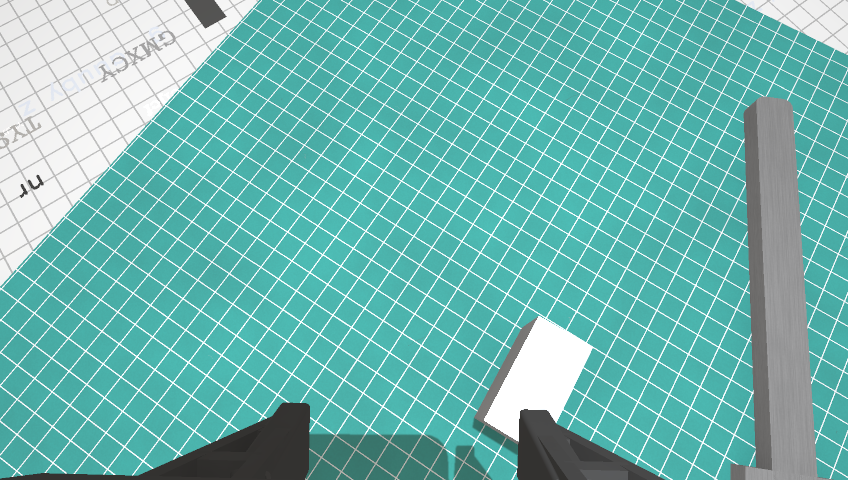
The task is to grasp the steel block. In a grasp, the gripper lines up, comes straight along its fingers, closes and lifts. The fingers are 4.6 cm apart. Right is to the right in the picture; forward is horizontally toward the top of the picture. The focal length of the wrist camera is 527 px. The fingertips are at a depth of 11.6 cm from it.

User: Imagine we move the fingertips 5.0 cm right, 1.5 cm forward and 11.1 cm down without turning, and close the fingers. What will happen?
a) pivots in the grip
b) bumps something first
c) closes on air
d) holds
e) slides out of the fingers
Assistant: d

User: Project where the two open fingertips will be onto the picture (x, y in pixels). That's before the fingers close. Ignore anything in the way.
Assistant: [476, 382] and [582, 385]

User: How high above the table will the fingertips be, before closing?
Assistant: 1.8 cm

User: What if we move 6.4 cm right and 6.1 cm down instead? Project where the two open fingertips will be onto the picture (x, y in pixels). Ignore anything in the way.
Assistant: [536, 425] and [674, 429]

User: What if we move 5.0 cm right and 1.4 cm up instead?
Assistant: [550, 442] and [783, 448]

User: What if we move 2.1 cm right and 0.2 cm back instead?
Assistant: [404, 447] and [612, 452]
